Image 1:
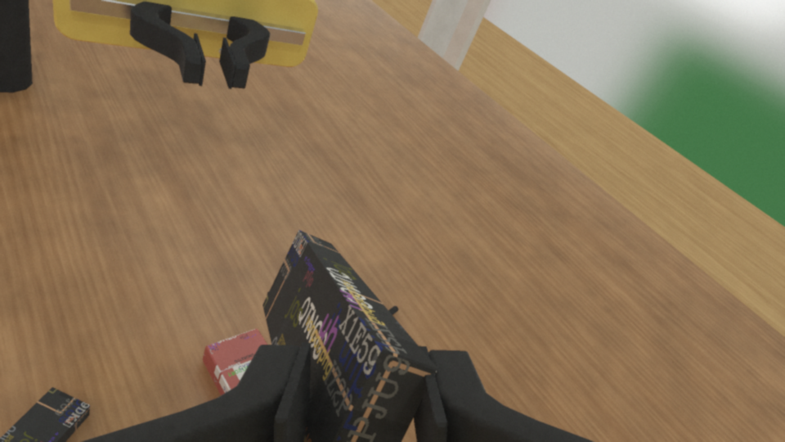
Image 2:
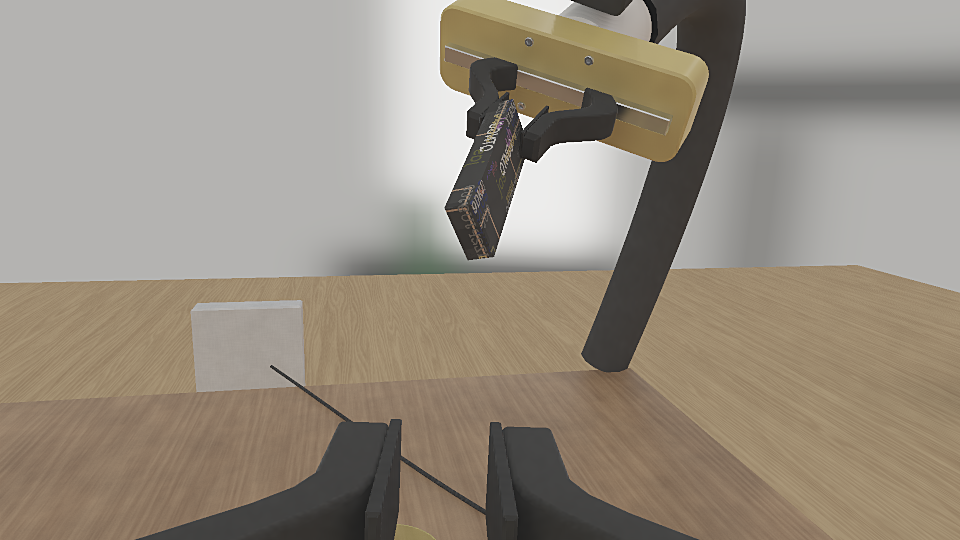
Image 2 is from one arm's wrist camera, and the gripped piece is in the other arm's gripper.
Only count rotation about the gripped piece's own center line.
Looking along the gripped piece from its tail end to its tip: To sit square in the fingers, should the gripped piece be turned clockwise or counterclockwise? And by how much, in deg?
counterclockwise, 24.6 degrees
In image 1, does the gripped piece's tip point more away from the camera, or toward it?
away
